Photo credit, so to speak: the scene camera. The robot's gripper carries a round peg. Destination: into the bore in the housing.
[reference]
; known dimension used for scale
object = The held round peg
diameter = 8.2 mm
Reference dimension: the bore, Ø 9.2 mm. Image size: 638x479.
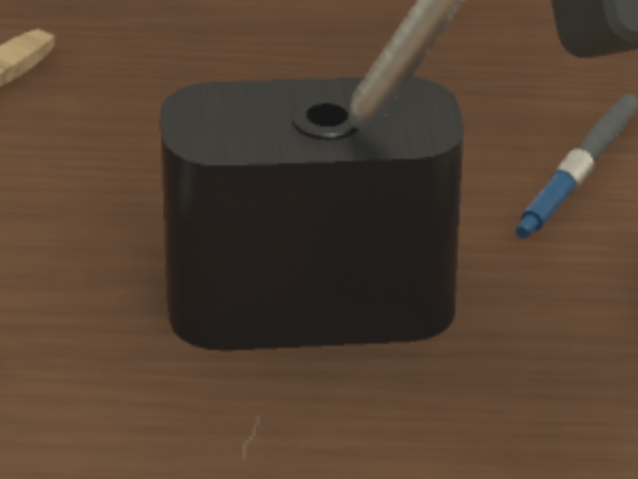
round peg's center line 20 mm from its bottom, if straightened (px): x=357, y=43
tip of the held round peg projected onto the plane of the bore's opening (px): x=355, y=128
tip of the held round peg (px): x=356, y=123
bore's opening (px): x=327, y=115
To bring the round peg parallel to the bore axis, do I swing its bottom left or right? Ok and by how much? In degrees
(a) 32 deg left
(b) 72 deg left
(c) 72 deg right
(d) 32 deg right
d
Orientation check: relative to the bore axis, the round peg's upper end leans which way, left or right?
right
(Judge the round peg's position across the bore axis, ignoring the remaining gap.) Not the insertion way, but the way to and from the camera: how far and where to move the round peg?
5.0 mm farther from the camera
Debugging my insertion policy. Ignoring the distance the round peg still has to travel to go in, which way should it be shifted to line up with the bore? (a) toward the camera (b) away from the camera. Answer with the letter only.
b
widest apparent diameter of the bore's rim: 43 px
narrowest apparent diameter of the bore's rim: 24 px
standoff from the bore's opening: 1.3 mm
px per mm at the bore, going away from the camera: 2.6
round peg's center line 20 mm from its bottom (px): x=406, y=50
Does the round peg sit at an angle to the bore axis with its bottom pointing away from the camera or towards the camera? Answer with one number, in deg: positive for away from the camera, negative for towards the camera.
-10
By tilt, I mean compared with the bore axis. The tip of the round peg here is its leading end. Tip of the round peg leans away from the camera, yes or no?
No
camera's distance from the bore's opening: 63.5 cm
